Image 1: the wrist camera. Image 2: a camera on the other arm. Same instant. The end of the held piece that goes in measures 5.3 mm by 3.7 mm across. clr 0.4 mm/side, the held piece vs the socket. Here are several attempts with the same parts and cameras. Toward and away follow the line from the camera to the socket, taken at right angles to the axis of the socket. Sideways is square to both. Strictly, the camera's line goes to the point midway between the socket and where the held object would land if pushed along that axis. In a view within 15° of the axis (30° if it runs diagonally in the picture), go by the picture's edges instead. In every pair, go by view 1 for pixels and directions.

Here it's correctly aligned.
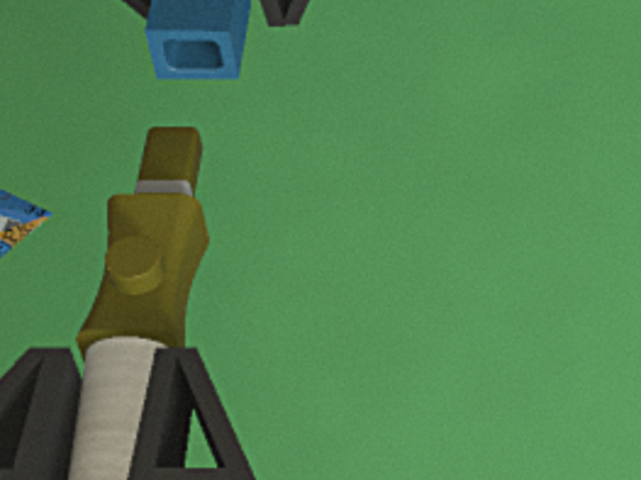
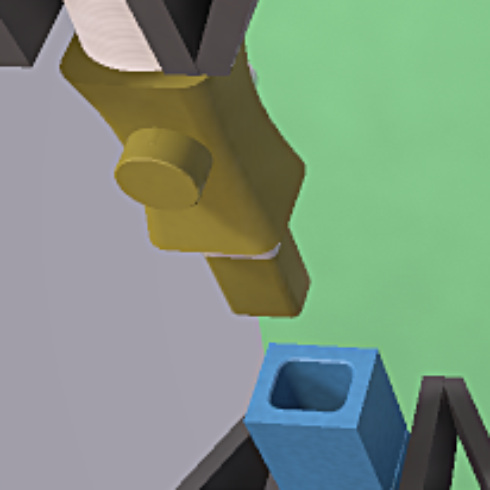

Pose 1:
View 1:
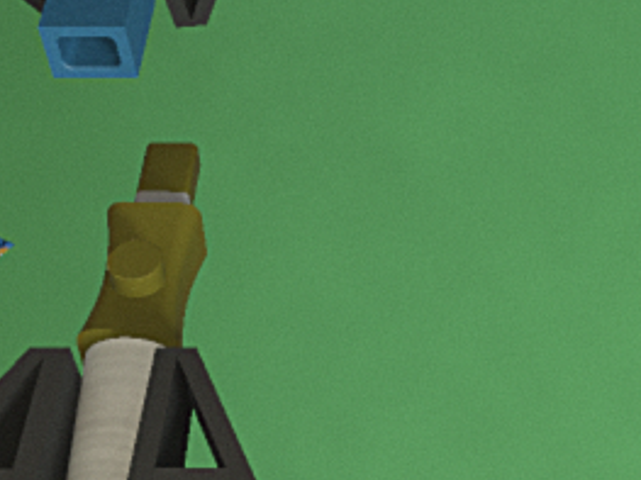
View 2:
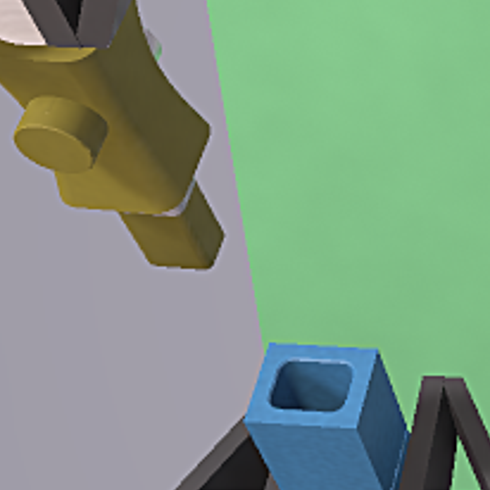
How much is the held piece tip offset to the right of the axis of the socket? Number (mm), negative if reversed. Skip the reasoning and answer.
+11
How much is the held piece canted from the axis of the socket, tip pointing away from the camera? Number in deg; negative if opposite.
+3
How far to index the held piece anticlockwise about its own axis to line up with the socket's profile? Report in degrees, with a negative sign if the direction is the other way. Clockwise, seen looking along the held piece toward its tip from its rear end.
+2
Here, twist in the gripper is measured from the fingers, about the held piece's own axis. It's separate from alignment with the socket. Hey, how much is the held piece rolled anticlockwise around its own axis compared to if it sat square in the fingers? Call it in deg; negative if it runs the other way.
-2
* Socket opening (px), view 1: (88, 53)
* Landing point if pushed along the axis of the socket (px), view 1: (186, 94)
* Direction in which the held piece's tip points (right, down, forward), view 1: [-0.03, -0.71, 0.70]

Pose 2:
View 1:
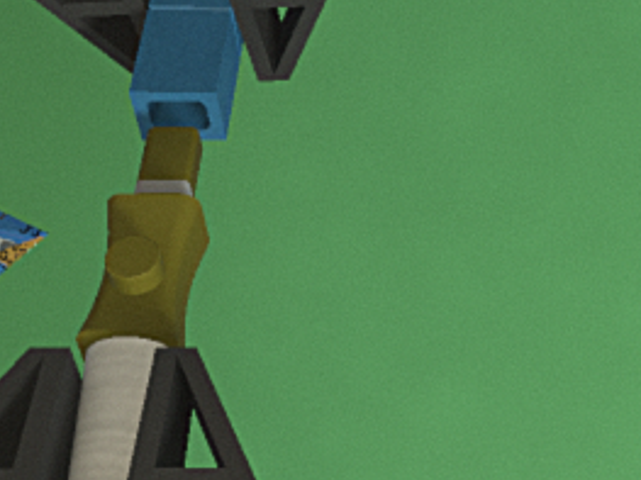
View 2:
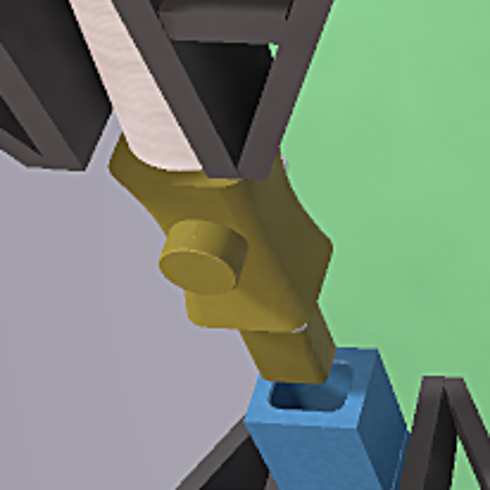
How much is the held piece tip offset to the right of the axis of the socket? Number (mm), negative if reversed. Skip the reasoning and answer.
0
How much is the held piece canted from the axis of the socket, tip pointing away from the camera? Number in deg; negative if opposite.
0
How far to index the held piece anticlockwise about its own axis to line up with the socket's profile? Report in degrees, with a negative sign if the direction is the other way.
0
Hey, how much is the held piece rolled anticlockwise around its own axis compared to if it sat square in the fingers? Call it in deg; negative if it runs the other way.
0
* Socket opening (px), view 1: (178, 116)
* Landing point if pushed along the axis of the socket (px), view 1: (180, 116)
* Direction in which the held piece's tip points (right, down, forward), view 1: [-0.01, -0.76, 0.65]

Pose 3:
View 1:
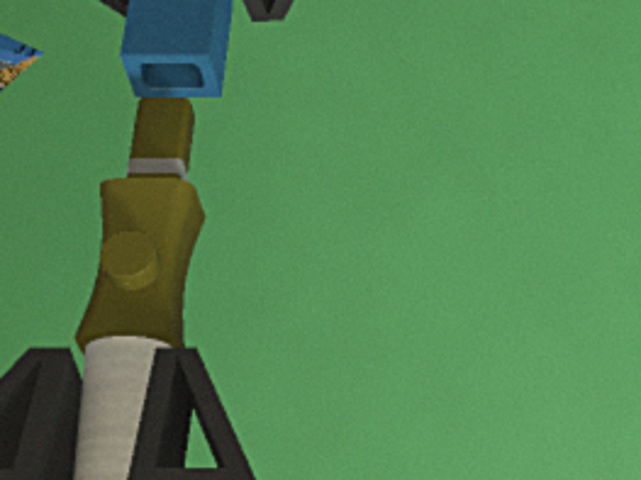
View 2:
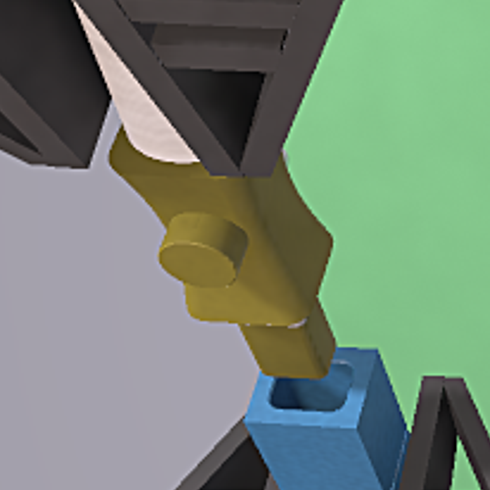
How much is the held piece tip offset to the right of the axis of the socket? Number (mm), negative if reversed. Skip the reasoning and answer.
0
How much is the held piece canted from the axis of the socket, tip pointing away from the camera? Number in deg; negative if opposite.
0
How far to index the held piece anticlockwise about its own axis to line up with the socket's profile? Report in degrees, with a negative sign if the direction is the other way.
0
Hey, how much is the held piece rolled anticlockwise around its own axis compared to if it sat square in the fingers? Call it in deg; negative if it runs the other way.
0
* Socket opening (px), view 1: (171, 76)
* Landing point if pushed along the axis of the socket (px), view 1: (171, 76)
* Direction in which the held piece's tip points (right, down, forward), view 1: [-0.01, -0.85, 0.53]

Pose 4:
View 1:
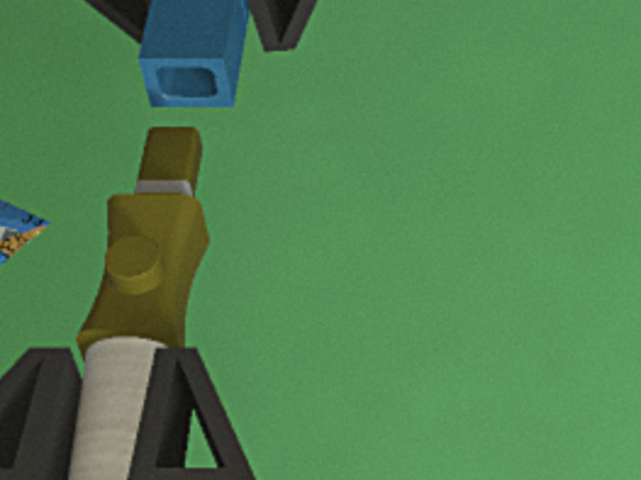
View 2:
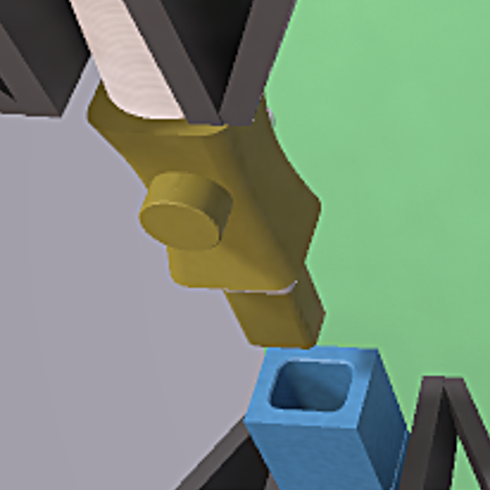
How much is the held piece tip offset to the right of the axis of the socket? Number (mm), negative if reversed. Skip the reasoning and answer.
0
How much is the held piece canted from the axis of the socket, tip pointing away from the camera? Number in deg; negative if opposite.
0
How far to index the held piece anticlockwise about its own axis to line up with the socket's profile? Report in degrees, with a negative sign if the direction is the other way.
0
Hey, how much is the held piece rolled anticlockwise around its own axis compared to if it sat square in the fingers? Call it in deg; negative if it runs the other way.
0
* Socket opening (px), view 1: (186, 83)
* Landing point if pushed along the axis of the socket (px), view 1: (186, 84)
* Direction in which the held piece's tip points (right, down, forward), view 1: [-0.01, -0.76, 0.65]
